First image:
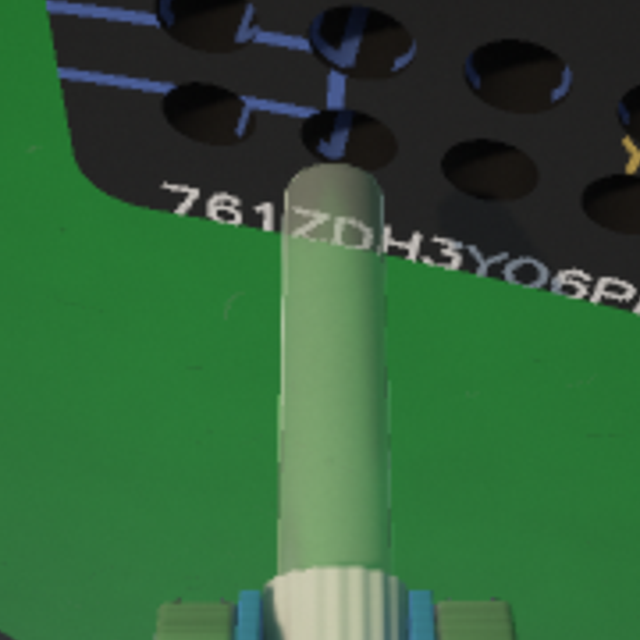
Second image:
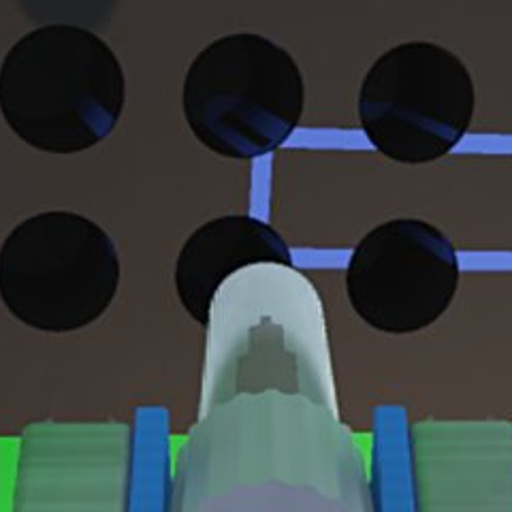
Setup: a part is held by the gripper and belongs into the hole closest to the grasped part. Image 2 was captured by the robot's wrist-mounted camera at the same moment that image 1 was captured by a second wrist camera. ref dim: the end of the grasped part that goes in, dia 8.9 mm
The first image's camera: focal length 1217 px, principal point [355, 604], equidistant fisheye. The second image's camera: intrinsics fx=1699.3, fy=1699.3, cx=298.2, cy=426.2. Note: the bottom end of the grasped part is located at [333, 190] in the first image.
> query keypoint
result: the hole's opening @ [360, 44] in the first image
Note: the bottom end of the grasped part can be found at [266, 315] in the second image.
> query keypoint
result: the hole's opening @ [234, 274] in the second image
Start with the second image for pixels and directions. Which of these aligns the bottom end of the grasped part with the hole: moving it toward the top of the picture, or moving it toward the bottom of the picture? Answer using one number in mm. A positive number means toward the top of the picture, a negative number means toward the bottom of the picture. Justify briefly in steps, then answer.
Leading end at [266, 315], hole at [234, 274]
Gap along the axis ≈ 18.1 mm
Pushed straight in, it lands at [222, 267]
Its miss has a component of 7.7 px toward the top of the picture
Scale that way ≈ 11.06 px/mm
Offset = 7.7 / 11.06 = 0.7 mm
So: -0.7
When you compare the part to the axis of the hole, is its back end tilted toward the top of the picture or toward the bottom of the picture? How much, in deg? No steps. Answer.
0°
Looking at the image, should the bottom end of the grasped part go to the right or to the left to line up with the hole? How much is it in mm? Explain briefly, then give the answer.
Leading end at [266, 315], hole at [234, 274]
Gap along the axis ≈ 18.1 mm
Pushed straight in, it lands at [222, 267]
Its miss has a component of 11.8 px to the left
Scale that way ≈ 11.09 px/mm
Offset = 11.8 / 11.09 = 1.1 mm
So: Right, 1.1 mm
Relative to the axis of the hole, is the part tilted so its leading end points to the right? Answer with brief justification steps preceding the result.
Leading end at [266, 315]
30 mm back along its center line: [268, 437]
If it were straight, that would be at [367, 429]
The difference has a component of 96.7 px to the left
At about 15.68 px/mm, that's 96.7 / 15.68 = 6.2 mm
Its back end leans asin(6.2 / 30) = 12° that way, so its leading end points to the right
So: Yes
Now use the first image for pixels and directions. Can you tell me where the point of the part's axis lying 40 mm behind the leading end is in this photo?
[335, 614]
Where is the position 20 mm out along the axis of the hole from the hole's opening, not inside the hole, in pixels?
[317, 200]
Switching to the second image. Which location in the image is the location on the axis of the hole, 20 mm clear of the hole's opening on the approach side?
[284, 329]
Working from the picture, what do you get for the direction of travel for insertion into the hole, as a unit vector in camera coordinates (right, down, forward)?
[-0.23, -0.30, 0.93]
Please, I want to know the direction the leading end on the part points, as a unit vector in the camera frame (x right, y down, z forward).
[-0.02, -0.31, 0.95]
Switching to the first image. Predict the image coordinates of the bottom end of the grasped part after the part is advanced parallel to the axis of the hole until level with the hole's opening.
[371, 50]
